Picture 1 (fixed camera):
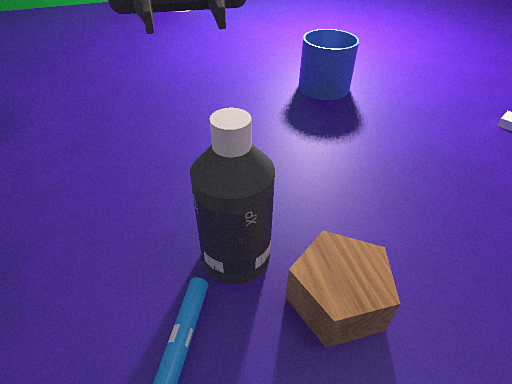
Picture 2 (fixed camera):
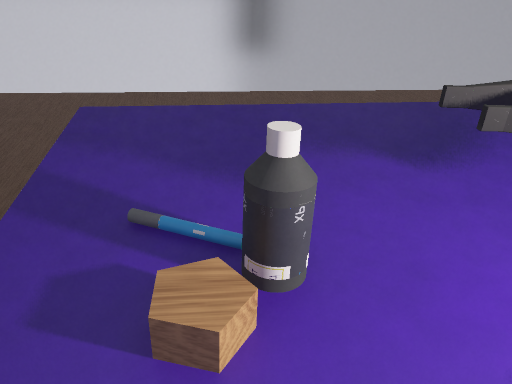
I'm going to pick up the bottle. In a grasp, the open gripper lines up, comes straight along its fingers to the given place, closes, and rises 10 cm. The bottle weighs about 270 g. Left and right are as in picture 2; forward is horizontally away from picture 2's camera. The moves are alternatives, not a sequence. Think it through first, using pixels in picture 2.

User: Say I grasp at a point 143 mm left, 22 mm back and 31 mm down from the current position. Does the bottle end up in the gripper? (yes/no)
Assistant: Open fingertips: (288, 131) and (298, 157)
Their height above the table: 134 mm
Way in: clear.
The fingers overlap it by 5 mm from their tips.
They meet a corner or a slope.
That's too steep for friction to hold.
Answer: no

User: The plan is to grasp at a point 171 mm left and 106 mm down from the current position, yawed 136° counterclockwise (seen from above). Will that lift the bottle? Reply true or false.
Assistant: Open fingertips: (234, 219) and (275, 197)
Their height above the table: 58 mm
Way in: clear.
The fingers overlap it by 2 mm from their tips.
They only catch its edge, so the first finger pushes it aside.
Answer: false

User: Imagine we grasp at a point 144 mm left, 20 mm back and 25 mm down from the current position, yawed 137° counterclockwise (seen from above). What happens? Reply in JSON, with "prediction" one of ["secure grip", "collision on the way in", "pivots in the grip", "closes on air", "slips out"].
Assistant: Open fingertips: (269, 144) and (312, 127)
Their height above the table: 140 mm
Way in: clear.
The fingers overlap it by 18 mm from their tips.
Width at the pads: 28 mm
Once gripped, the pads press on it head-on.
Weight: about 270 g
Center of mass: (277, 217)
The pads can hold that.
Answer: {"prediction": "secure grip"}
